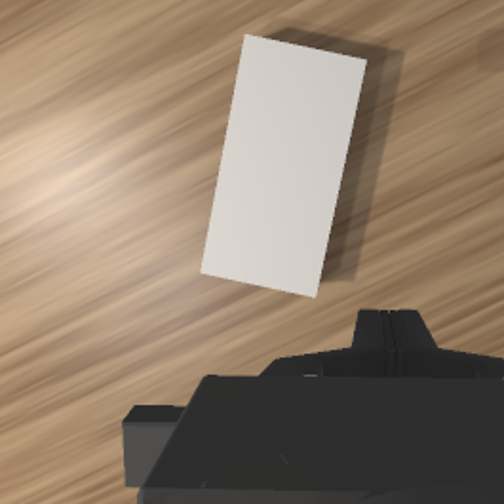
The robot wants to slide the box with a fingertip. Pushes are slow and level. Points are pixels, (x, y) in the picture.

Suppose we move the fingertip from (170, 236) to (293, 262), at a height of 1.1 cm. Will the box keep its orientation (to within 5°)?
No
